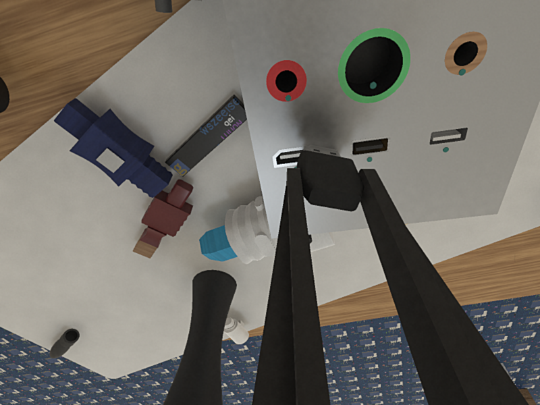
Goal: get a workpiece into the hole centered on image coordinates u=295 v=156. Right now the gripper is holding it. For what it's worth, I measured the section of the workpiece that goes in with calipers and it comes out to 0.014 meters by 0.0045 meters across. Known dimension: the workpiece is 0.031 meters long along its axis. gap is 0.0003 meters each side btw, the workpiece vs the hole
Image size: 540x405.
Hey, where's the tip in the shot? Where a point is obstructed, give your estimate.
(321, 152)

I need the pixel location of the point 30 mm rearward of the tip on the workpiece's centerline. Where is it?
(334, 197)

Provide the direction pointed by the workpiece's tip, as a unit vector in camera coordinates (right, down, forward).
[0.01, -0.58, 0.82]

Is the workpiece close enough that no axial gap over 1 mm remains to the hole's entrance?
yes

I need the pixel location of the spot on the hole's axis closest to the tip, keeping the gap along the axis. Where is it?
(295, 156)

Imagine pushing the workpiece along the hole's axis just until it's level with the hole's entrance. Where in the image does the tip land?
(321, 152)

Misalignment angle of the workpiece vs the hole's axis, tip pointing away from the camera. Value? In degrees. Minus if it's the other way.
2

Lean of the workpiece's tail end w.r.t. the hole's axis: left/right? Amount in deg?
0 degrees

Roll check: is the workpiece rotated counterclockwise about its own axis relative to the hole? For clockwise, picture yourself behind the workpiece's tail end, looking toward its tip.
no

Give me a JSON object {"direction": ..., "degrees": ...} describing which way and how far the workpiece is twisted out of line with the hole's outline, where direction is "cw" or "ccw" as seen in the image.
{"direction": "cw", "degrees": 20}

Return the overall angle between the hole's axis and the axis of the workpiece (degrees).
2 degrees
